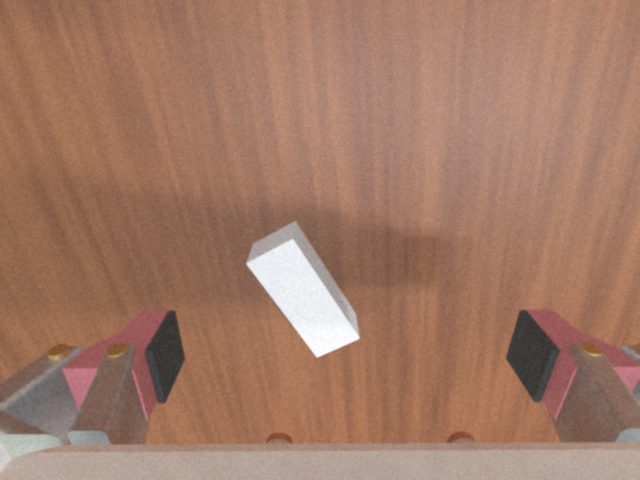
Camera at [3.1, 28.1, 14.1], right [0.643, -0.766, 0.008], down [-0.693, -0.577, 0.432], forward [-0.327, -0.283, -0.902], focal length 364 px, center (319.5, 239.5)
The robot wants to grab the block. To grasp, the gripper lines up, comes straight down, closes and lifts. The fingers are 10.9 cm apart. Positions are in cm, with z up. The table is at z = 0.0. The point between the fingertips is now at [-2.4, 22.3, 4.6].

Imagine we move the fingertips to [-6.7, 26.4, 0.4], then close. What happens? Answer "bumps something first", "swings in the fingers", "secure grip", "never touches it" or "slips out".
bumps something first

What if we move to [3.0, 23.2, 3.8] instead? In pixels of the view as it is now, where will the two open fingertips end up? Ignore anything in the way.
[258, 185] and [629, 185]

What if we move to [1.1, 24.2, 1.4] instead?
[215, 187] and [515, 188]
